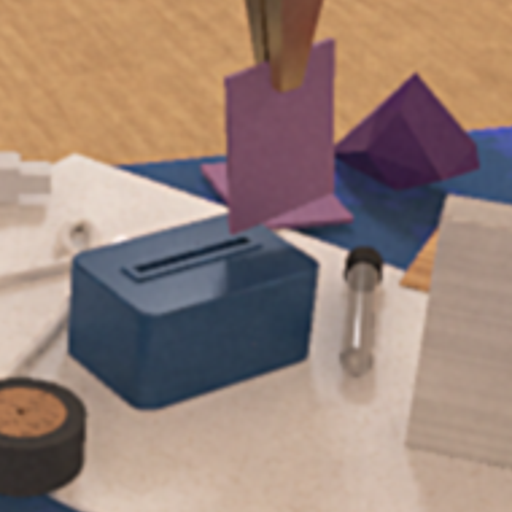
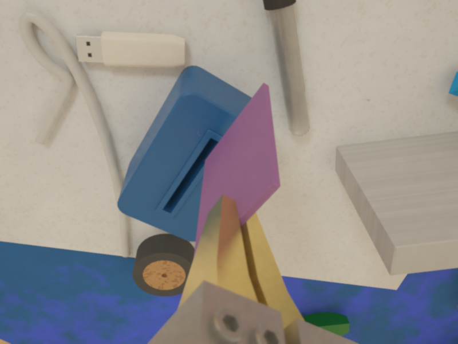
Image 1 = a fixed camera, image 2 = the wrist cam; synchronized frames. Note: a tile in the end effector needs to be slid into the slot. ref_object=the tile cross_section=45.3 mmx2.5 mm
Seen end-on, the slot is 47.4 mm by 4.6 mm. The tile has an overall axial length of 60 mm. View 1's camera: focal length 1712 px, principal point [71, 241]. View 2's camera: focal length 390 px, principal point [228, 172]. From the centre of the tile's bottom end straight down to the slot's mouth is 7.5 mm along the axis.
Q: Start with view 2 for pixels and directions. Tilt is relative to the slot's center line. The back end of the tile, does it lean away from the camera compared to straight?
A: Yes
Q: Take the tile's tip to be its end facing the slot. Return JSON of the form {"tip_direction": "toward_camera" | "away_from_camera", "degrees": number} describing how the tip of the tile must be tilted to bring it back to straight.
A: {"tip_direction": "away_from_camera", "degrees": 6}
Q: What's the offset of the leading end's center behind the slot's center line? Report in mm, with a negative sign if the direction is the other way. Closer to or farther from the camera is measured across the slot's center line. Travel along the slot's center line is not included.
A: -31.0
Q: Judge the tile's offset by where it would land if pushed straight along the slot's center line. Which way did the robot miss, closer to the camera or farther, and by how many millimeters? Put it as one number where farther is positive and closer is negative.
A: -31.0 mm
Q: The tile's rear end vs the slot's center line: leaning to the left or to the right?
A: left
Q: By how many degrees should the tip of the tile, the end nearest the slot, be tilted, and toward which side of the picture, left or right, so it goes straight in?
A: 4° to the left
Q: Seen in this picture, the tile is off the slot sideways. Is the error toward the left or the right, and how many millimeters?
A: Toward the right, 20.9 mm
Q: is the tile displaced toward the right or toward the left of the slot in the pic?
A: toward the right
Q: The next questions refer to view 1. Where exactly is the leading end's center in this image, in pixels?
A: [282, 212]
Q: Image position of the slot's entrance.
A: [193, 254]
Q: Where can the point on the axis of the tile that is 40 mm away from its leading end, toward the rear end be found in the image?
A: [281, 110]
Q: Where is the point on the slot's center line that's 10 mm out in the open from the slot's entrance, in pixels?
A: [195, 228]
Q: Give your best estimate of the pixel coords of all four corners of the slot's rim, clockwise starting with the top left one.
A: [132, 267], [243, 236], [251, 241], [140, 273]
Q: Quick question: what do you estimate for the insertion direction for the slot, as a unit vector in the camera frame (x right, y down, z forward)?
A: [-0.04, 0.89, 0.46]
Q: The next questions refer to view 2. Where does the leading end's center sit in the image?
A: [234, 125]
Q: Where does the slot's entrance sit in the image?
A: [189, 178]
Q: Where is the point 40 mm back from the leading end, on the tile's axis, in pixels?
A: [233, 188]
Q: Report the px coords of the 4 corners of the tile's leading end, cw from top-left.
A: [263, 82], [268, 85], [210, 162], [205, 159]
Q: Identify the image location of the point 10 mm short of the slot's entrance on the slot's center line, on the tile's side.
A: [188, 190]
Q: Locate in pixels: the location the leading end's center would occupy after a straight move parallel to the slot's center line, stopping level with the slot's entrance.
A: [233, 117]
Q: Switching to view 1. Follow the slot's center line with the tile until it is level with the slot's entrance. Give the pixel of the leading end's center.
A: [279, 232]
